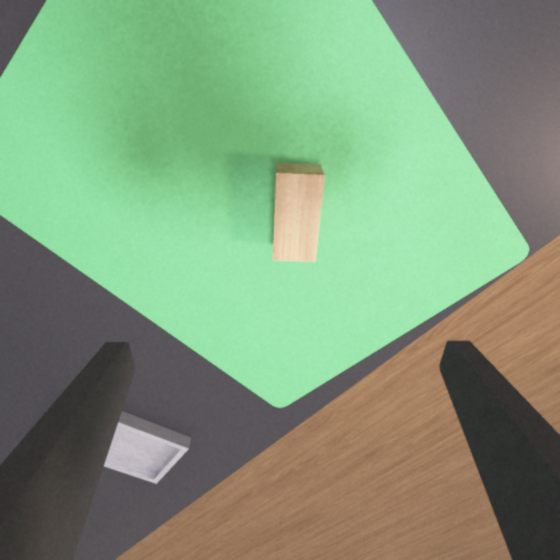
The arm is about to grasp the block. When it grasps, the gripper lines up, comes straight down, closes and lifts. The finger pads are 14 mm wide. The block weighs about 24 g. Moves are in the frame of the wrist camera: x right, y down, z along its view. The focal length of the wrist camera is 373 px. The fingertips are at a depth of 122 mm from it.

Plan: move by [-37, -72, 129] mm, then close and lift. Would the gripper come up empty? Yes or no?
Yes

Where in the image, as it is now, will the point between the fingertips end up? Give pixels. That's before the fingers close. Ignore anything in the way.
[228, 209]
